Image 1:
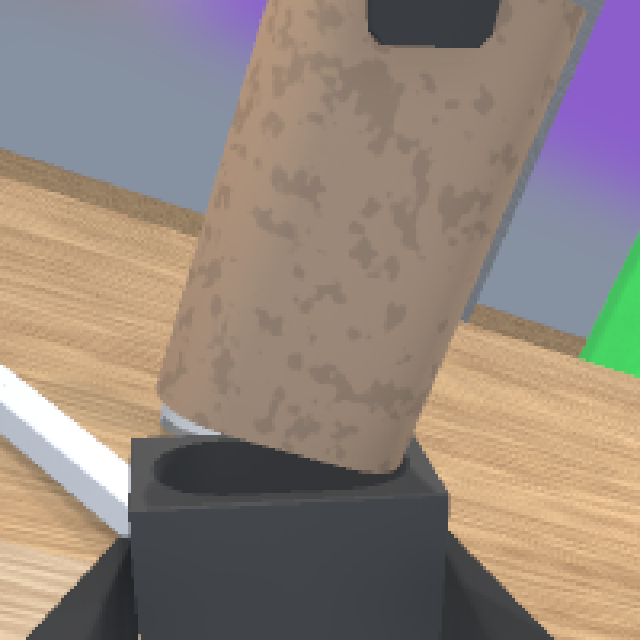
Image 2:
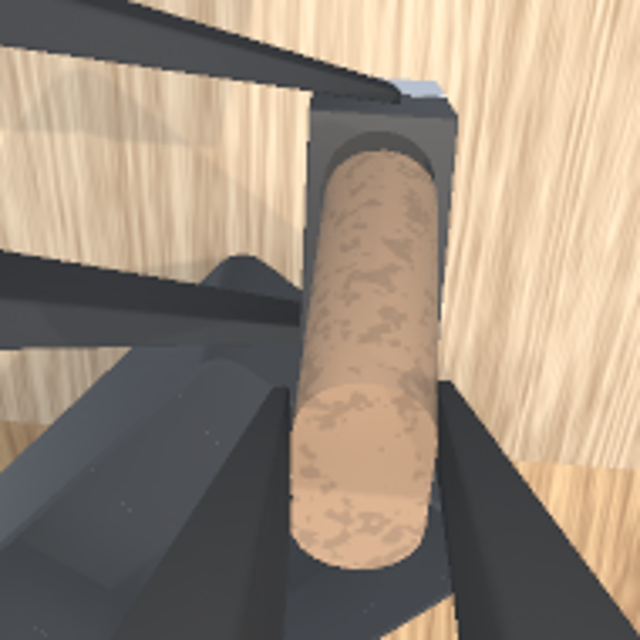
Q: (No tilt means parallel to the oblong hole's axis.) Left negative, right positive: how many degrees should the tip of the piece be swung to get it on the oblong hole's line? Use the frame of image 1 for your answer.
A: 19°
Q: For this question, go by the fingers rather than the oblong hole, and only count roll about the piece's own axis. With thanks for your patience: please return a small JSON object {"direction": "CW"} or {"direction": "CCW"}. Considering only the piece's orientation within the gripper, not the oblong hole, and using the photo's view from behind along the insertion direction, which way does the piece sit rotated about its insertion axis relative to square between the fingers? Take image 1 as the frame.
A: {"direction": "CW"}
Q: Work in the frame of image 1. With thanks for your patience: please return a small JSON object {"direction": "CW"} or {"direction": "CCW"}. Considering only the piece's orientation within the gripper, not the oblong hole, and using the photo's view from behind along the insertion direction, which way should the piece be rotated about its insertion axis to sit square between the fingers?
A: {"direction": "CCW"}
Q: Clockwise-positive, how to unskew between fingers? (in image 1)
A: -5°
